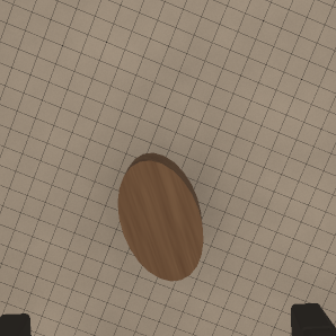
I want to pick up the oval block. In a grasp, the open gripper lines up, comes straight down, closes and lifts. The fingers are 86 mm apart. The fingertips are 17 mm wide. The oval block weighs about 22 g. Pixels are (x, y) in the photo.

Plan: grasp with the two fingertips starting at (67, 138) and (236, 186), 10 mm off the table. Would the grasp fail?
Yes
